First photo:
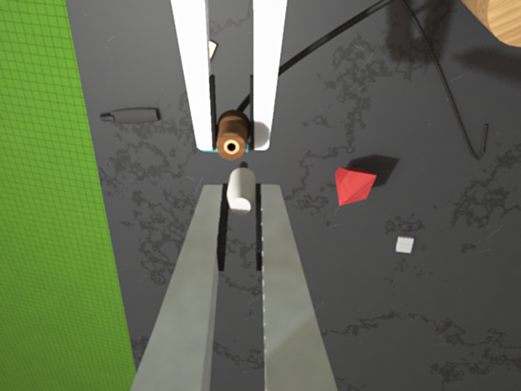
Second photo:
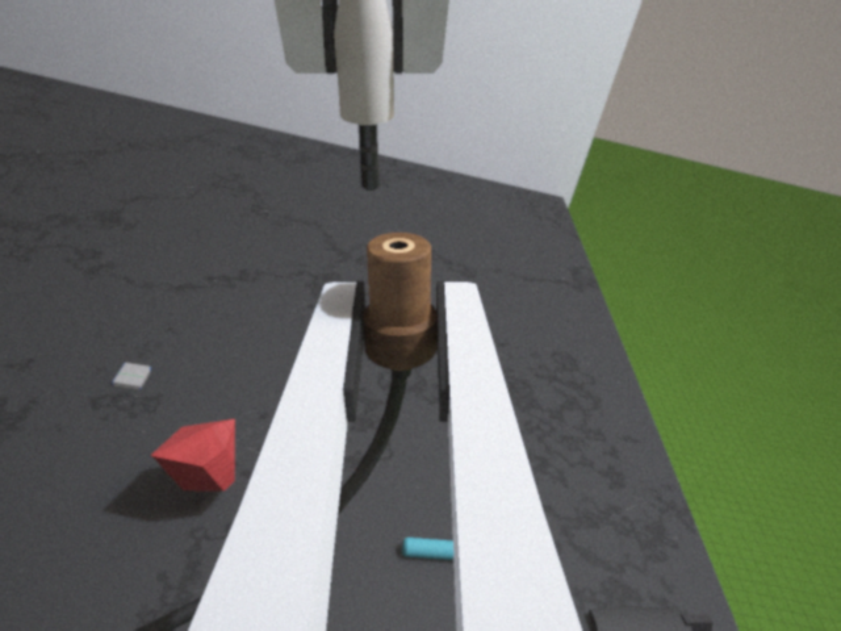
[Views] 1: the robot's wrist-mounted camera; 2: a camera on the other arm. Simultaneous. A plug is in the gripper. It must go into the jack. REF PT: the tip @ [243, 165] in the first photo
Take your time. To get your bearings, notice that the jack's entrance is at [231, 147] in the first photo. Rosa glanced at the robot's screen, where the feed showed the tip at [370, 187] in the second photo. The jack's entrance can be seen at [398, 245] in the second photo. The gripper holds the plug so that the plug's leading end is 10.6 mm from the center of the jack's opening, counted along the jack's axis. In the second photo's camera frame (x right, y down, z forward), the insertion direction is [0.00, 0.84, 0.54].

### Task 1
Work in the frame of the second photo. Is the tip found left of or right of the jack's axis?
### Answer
Left
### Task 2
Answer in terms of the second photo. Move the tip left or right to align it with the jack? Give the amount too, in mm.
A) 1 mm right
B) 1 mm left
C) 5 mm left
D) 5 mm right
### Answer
D
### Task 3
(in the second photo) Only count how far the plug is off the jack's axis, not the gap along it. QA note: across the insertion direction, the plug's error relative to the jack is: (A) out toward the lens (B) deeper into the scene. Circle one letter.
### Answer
B
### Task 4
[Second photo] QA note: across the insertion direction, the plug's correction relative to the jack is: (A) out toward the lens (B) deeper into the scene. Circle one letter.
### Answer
A
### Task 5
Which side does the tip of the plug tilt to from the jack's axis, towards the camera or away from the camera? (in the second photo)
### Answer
Away
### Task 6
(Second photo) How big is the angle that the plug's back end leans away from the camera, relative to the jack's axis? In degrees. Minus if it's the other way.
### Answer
-4
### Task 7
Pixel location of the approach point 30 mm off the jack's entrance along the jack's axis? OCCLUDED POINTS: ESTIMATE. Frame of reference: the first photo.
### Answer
[227, 182]
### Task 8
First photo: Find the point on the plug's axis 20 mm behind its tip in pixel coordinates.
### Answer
[242, 186]
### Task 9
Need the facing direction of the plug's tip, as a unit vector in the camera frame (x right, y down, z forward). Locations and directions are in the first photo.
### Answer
[-0.01, -0.45, 0.89]
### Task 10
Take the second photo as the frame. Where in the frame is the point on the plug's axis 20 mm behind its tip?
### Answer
[365, 80]
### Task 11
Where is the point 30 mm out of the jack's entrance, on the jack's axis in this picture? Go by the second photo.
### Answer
[395, 86]
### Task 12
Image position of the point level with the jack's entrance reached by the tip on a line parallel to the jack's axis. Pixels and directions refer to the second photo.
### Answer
[372, 238]
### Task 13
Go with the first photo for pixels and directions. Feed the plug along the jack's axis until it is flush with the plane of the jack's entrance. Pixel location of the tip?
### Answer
[244, 153]
